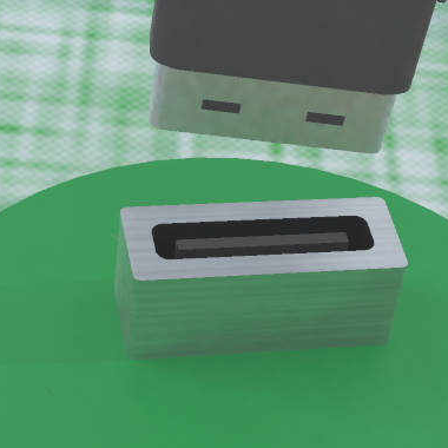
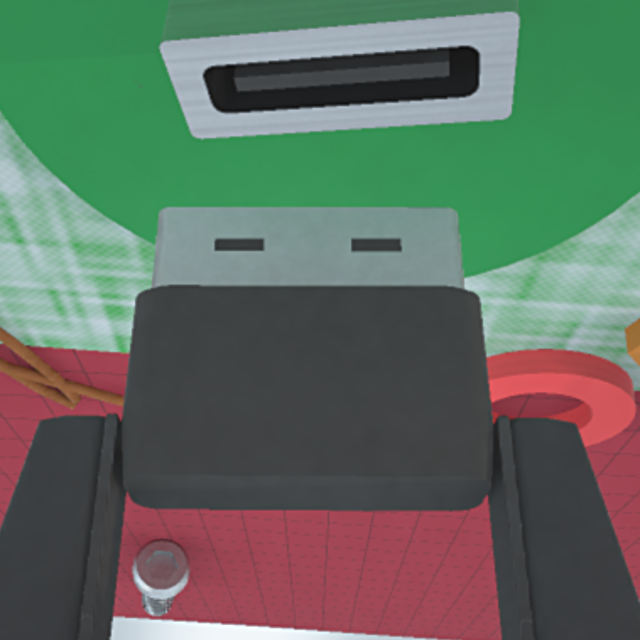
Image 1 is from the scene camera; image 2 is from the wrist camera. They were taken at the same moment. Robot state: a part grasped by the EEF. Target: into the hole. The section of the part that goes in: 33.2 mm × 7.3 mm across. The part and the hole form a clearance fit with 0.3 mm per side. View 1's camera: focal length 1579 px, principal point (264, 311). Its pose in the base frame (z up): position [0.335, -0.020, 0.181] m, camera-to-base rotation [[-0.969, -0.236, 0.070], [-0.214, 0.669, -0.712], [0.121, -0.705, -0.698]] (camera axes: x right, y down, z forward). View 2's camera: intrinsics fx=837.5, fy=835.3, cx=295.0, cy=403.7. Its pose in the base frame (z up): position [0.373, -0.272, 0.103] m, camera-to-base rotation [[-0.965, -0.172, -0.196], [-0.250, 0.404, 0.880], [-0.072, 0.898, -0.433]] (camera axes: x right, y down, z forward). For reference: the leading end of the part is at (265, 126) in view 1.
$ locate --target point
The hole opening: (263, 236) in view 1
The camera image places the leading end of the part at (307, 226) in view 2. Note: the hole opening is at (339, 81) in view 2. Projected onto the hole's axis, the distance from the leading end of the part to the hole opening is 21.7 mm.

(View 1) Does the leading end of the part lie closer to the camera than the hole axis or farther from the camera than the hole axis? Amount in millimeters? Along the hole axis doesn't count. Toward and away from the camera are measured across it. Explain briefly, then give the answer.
View 1: leading end at (265, 126), hole at (263, 236)
View 2: leading end at (307, 226), hole at (339, 81)
Let g be the gap along the axis, d the offset away from view 1's camera, and s the offset to the right in view 1
s ≈ -2.3 mm
In view 1 it looks 15.4 mm out along the axis: 0.75 g + 0.66 d = 15.4
In view 2 it looks 15.5 mm out along the axis: 0.68 g - 0.72 d + 0.1 s = 15.5
Solving: g = 21.7 mm, d = -1.3 mm
Answer: 1.3 mm closer
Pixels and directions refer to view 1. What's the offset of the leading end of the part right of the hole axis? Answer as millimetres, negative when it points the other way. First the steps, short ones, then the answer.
Leading end at (265, 126), hole at (263, 236)
Gap along the axis ≈ 21.7 mm
Pushed straight in, it lands at (247, 239)
Its miss has a component of 15.5 px left
Scale that way ≈ 6.6 px/mm
Offset = 15.5 / 6.6 = 2.3 mm
Answer: -2.3
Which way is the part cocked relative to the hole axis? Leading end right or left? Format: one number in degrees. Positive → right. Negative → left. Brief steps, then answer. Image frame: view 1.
Leading end at (265, 126)
20 mm back along its center line: (292, 8)
If it were straight, that would be at (283, 8)
The difference has a component of 8.9 px right
At about 7.52 px/mm, that's 8.9 / 7.52 = 1.2 mm
Its back end leans asin(1.2 / 20) = 3° that way, so its leading end points left
Answer: -3
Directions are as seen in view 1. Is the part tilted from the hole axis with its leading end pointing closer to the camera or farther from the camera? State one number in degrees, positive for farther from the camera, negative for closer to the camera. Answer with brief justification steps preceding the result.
If it were straight, the part would be seen about 52° from end-on
It's seen about 54° from end-on
Its back end leans 54 - 52 = 2° farther from the camera, so its leading end points closer to the camera
Answer: -2
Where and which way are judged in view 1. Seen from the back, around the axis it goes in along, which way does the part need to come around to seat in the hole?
Counterclockwise
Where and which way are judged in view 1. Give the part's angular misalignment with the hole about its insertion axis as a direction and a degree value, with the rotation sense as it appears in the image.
clockwise 9 deg
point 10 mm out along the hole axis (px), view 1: (272, 186)
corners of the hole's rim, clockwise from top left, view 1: (149, 224), (364, 214), (377, 249), (157, 260)
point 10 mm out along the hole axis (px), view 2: (335, 143)
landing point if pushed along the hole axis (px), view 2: (319, 86)
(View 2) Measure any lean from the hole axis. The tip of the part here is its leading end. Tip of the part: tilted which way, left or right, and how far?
4° to the left
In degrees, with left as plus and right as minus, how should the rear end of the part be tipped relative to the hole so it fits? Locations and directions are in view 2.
+4°
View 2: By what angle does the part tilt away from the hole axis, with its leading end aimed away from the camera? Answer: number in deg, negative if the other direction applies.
1
